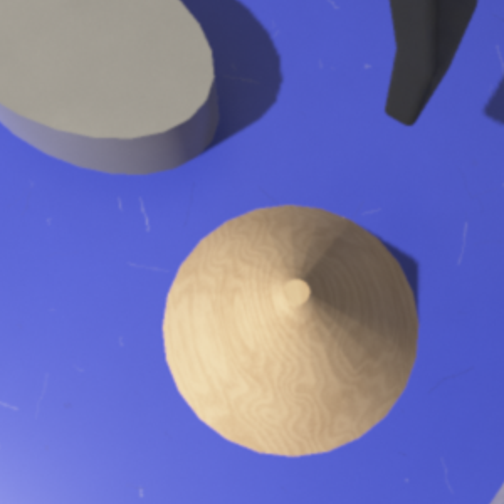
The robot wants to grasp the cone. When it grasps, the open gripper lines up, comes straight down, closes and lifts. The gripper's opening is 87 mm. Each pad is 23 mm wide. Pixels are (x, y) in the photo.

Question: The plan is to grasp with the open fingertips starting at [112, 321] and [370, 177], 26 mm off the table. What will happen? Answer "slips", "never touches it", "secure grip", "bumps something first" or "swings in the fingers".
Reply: slips
